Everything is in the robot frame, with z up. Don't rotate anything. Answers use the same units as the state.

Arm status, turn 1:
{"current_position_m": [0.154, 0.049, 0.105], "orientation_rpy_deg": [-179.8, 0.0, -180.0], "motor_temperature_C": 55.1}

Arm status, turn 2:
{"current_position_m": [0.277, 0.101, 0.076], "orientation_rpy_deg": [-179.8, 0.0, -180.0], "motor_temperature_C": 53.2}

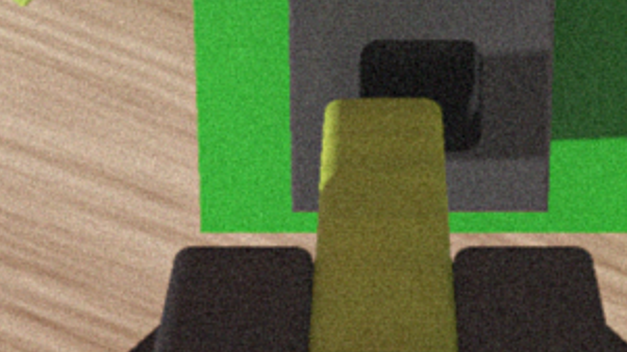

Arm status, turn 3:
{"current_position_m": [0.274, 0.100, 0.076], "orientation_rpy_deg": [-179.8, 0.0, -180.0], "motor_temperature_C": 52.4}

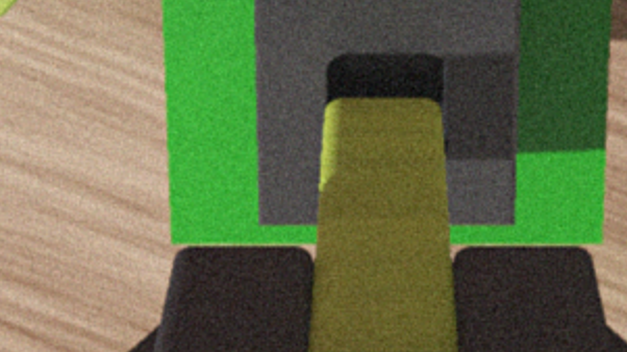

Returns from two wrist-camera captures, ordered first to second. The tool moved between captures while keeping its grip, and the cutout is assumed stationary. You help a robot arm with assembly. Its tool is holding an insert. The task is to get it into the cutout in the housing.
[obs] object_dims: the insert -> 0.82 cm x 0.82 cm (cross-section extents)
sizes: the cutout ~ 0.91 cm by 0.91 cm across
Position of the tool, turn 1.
[0.154, 0.049, 0.105]

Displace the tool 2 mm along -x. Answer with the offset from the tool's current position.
[-0.002, 0.000, 0.000]
